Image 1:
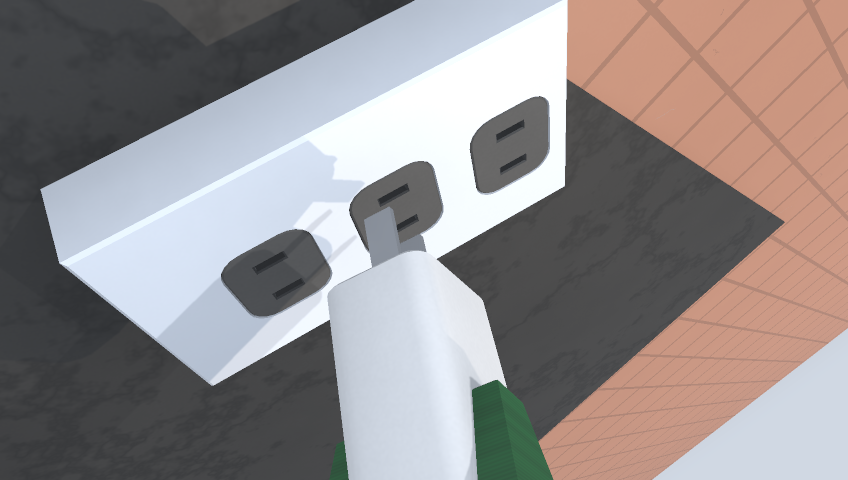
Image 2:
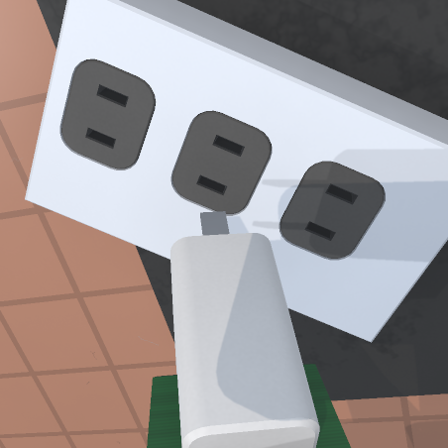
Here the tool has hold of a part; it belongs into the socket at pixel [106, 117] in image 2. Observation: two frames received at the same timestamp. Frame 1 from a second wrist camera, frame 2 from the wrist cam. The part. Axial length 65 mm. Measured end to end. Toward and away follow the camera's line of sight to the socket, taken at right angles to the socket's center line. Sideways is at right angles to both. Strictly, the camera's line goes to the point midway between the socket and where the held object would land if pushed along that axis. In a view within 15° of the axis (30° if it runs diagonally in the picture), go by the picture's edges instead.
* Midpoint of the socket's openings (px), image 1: (511, 148)
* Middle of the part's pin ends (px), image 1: (394, 227)
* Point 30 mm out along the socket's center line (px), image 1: (585, 232)
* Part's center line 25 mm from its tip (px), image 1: (414, 328)
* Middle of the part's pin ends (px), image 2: (212, 232)
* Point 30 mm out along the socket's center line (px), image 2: (59, 167)
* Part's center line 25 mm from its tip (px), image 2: (223, 303)
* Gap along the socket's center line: 12 mm
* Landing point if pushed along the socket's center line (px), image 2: (220, 209)
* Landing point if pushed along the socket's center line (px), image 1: (369, 189)
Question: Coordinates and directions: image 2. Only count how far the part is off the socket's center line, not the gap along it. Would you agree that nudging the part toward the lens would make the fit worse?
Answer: No
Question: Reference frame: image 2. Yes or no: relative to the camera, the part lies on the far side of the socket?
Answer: Yes
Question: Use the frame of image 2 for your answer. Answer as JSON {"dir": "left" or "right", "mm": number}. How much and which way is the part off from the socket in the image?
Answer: {"dir": "right", "mm": 38}
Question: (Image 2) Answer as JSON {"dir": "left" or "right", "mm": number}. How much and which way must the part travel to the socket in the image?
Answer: {"dir": "left", "mm": 38}
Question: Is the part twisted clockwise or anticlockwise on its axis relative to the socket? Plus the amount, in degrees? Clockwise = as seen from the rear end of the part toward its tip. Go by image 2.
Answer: 19° anticlockwise
